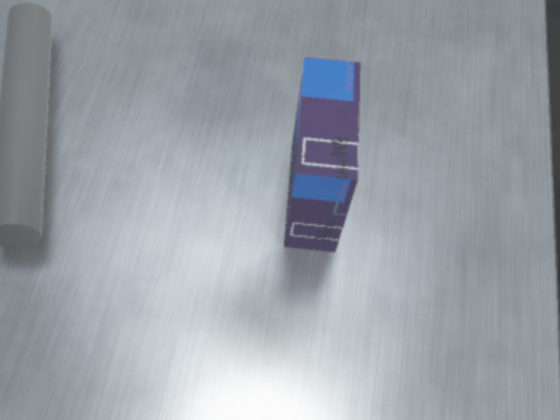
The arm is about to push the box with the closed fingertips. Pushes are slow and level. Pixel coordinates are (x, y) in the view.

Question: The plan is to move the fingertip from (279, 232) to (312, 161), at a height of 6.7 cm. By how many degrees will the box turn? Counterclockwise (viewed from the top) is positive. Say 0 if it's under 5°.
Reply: 0
